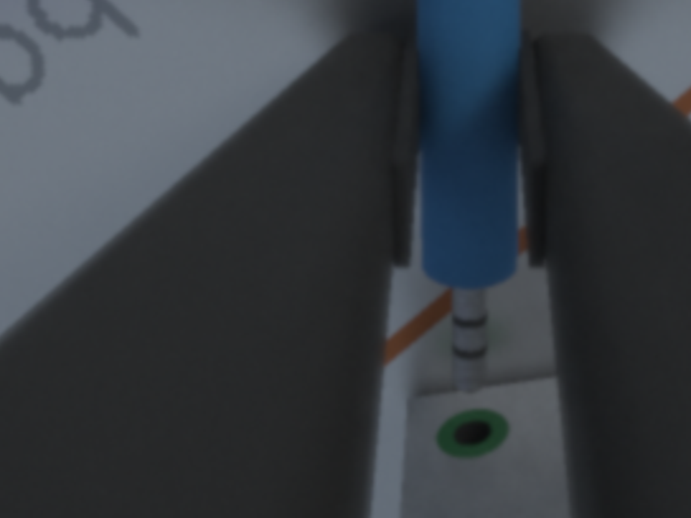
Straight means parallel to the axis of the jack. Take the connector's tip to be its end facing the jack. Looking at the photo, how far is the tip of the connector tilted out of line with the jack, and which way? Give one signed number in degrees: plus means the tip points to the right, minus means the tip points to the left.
-9.8°
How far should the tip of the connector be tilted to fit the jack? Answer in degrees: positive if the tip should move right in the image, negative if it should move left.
+9.8°
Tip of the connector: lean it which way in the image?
Right
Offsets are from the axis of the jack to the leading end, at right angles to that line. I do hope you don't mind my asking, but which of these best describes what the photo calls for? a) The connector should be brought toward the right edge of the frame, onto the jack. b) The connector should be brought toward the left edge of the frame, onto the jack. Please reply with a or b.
b
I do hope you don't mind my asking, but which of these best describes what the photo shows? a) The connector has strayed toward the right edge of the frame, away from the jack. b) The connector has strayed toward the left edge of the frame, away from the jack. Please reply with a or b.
a
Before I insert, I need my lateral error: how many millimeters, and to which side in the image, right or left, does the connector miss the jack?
0.7 mm, right
